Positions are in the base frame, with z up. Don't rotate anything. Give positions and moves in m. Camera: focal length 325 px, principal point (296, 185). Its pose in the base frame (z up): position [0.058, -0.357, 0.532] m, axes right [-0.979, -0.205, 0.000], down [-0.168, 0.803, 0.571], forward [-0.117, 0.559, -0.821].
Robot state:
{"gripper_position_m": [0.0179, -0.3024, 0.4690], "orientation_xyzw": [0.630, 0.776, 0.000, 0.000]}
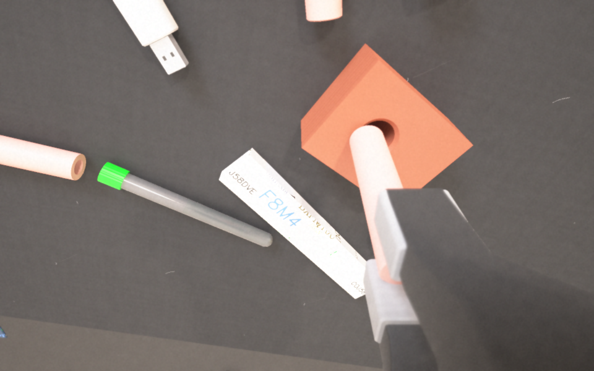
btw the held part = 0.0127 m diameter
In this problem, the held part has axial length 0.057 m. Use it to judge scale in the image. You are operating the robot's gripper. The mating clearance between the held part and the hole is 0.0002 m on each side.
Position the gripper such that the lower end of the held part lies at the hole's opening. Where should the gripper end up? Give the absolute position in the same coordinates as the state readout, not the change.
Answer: [0.0136, -0.3037, 0.4681]
